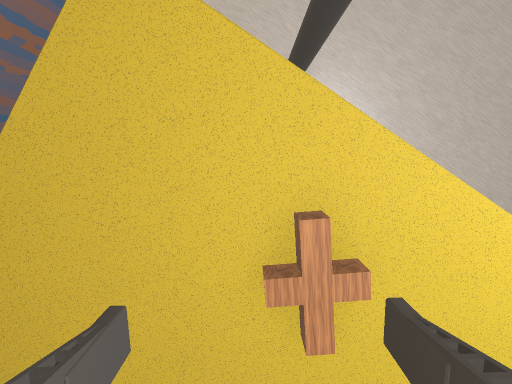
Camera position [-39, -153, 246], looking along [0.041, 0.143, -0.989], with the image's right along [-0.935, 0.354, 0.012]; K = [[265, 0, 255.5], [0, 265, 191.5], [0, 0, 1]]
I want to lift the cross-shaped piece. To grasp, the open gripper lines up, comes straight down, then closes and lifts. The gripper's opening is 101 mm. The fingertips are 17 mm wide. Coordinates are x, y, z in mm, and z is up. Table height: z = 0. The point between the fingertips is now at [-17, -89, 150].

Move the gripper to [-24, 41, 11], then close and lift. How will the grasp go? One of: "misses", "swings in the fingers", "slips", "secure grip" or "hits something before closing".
secure grip

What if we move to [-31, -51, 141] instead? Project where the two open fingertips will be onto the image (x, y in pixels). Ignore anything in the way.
[203, 377] and [428, 370]

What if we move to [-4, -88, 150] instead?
[101, 341] and [354, 333]
